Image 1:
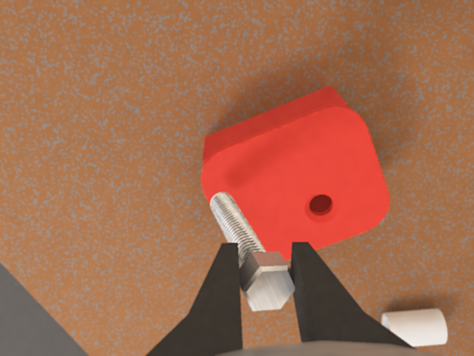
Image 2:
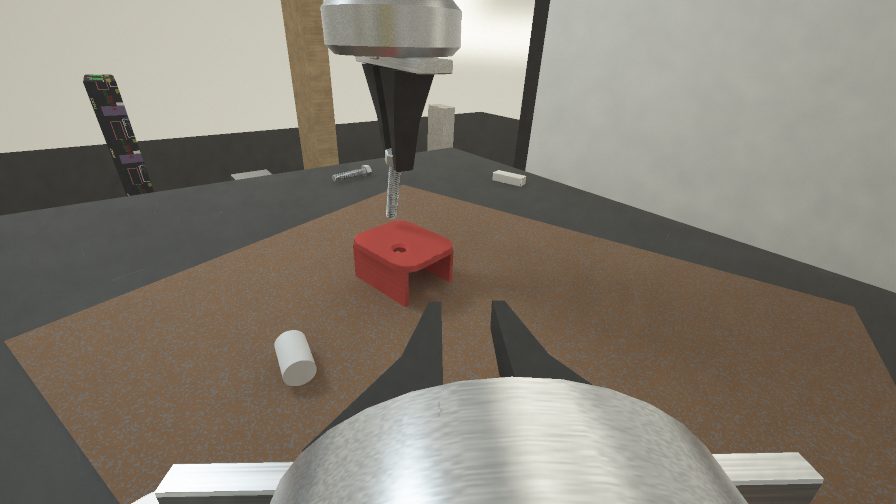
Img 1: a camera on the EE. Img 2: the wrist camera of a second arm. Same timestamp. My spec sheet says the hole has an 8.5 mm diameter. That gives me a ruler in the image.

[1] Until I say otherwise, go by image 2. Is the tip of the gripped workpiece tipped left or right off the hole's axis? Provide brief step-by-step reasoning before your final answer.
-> Tip at (391, 215)
30 mm back along its center line: (394, 179)
If it were straight, that would be at (390, 174)
The difference has a component of 3.7 px right
At about 1.5 px/mm, that's 3.7 / 1.5 = 2.5 mm
Its rear end leans asin(2.5 / 30) = 5° that way, so its tip points left
Answer: Left
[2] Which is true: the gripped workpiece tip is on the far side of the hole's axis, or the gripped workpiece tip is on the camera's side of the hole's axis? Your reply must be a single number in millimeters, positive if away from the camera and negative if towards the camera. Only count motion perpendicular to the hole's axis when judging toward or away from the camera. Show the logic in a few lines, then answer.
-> Image 2: tip at (391, 215), hole at (399, 248)
Image 1: tip at (221, 202), hole at (322, 207)
Let g be the gap along the axis, d the offset away from image 2's camera, and s the offset to the right in image 2
s ≈ -5.1 mm
In image 2 it looks 23.4 mm out along the axis: 0.88 g + 0.47 d + 0.01 s = 23.4
In image 1 it looks -13.2 mm out along the axis: 0.48 g - 0.58 d - 0.66 s = -13.2
Solving: g = 7.9 mm, d = 35.1 mm
Answer: 35.1
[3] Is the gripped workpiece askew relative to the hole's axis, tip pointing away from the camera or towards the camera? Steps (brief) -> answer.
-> Tip at (391, 215)
30 mm back along its center line: (394, 179)
If it were straight, that would be at (390, 174)
The difference has a component of 3.2 px towards the camera
At about 0.46 px/mm, that's 3.2 / 0.46 = 7.0 mm
Its rear end leans asin(7.0 / 30) = 13° that way, so its tip points away from the camera
Answer: Away
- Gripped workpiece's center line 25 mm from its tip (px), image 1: (242, 239)
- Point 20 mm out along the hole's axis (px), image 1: (333, 236)
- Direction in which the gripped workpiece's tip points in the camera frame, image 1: [-0.27, -0.37, 0.89]
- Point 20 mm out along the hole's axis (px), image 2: (399, 219)
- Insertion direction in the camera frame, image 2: [-0.04, 0.88, 0.48]
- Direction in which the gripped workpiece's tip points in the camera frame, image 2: [-0.15, 0.74, 0.66]
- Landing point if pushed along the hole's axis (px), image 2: (391, 225)
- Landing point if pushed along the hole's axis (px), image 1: (221, 192)
